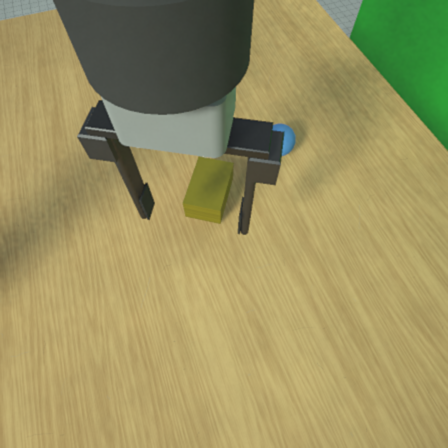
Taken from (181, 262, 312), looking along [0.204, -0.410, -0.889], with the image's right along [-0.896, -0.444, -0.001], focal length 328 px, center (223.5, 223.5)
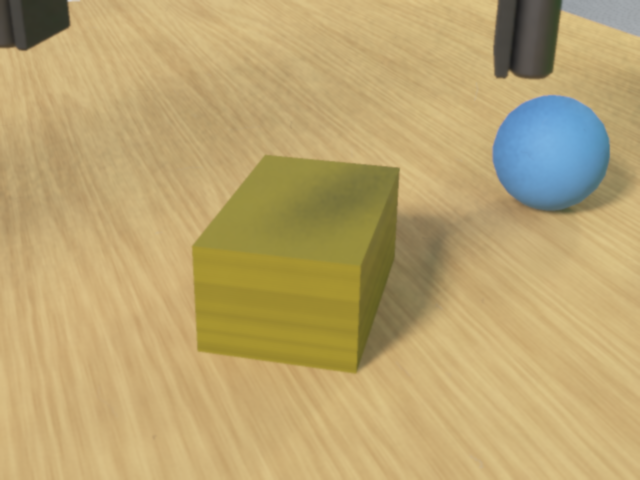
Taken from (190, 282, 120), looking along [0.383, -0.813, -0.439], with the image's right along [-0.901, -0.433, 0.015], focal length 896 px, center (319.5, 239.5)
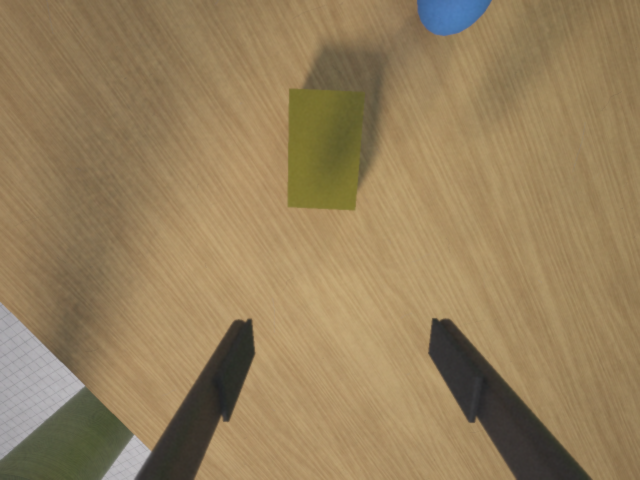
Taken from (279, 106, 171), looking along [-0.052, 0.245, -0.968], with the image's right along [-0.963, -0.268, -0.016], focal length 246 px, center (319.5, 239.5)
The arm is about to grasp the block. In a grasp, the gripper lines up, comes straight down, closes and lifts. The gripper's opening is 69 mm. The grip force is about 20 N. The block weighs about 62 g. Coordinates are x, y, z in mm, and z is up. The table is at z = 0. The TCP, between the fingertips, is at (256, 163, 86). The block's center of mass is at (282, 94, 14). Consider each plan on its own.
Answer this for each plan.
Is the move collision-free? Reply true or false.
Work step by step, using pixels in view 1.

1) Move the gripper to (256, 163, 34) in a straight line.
Path of the gripper's tip: (195, 218) to (199, 244)
Height above the table: 86 mm to 34 mm
Nothing is in the way.
Answer: true

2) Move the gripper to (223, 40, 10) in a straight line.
Path of the gripper's tip: (195, 218) to (278, 175)
Height above the table: 86 mm to 10 mm
After 112 mm, a finger hits the block at (231, 172).
Answer: false
